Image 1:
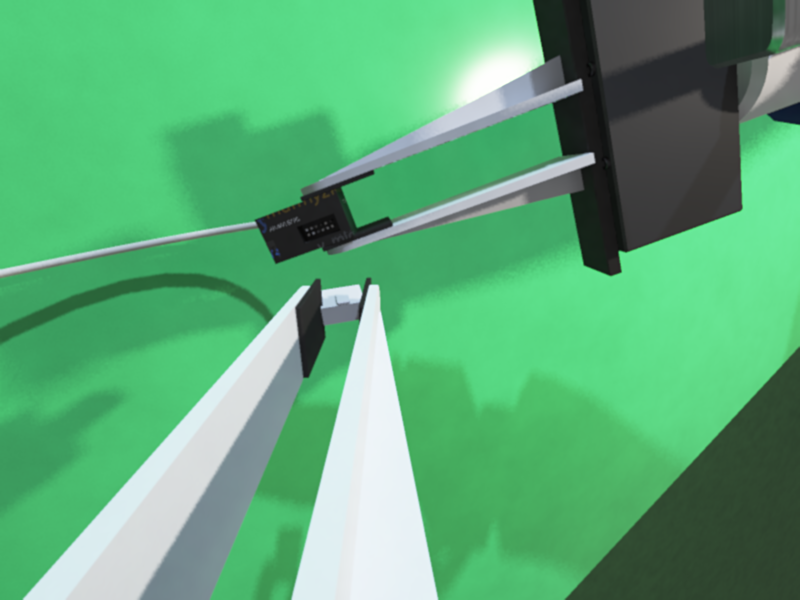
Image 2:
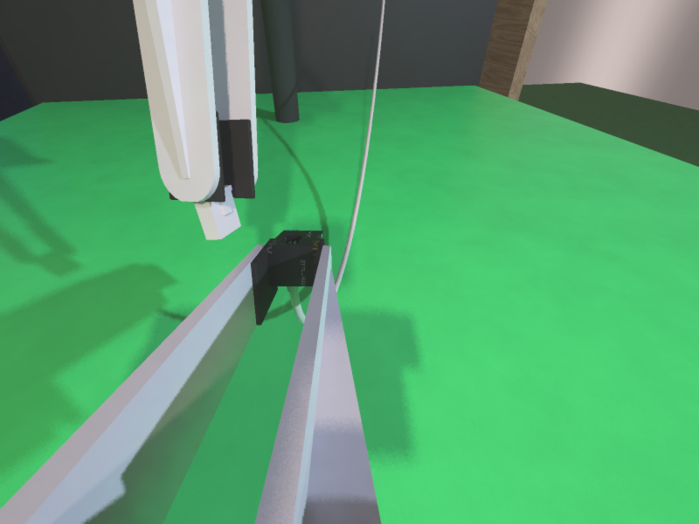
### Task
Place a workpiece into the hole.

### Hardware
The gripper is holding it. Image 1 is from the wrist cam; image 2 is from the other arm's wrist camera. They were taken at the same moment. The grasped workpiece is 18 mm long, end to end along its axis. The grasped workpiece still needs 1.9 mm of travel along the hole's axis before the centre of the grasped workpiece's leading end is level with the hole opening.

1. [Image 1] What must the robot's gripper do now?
Tilt the workpiece's tail end 12 deg to the left and 5 deg toward the top of the picture, pivoting on its leading end. Roll it 14 deg anticlockwise, as seen from its tail end. Move the workpiece 8 mm to the left and 26 mm toward the top of the picture. Then slide it straight in.
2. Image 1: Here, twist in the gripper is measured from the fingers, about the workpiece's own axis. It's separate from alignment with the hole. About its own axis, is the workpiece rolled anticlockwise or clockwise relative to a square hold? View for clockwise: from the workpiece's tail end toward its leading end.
anticlockwise
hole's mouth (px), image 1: x=318, y=228
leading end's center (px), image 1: x=341, y=294
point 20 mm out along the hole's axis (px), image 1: x=307, y=238
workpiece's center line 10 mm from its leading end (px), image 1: x=343, y=304
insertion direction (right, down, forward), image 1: [-0.01, -0.34, 0.94]
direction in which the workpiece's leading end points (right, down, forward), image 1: [-0.22, -0.40, 0.89]
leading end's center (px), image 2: x=224, y=233
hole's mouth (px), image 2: x=291, y=239
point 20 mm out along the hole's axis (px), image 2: x=289, y=189
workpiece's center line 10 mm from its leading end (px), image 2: x=217, y=209
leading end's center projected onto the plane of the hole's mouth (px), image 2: x=225, y=237
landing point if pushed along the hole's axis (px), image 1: x=342, y=293
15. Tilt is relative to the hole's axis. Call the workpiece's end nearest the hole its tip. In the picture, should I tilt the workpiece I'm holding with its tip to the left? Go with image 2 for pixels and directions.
Yes
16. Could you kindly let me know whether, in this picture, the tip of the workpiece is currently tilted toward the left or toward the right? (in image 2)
The tip is tilted toward the right.
